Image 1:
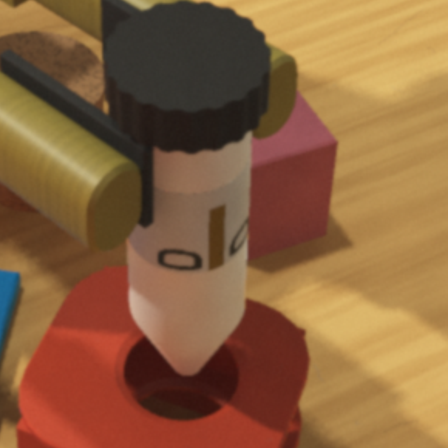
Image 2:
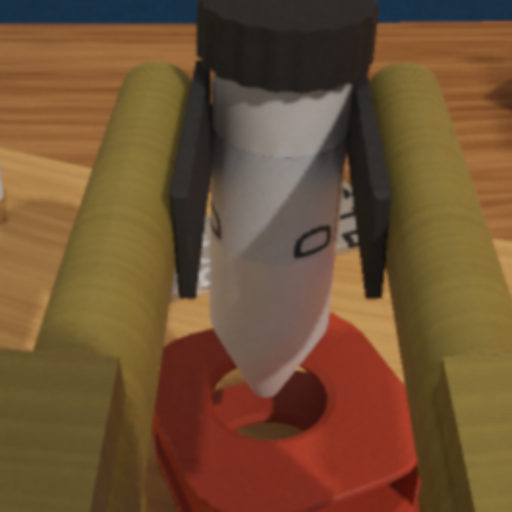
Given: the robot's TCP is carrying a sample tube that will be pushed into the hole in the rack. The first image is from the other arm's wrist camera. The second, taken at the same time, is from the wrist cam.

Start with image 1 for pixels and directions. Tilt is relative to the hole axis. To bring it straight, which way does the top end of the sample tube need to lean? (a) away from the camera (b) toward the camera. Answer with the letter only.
a
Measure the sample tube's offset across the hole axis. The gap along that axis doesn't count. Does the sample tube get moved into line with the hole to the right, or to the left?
left
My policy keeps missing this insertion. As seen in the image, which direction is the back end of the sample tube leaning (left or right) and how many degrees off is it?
Left, 2 degrees
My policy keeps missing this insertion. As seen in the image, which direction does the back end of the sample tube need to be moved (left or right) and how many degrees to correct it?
Right, 2 degrees
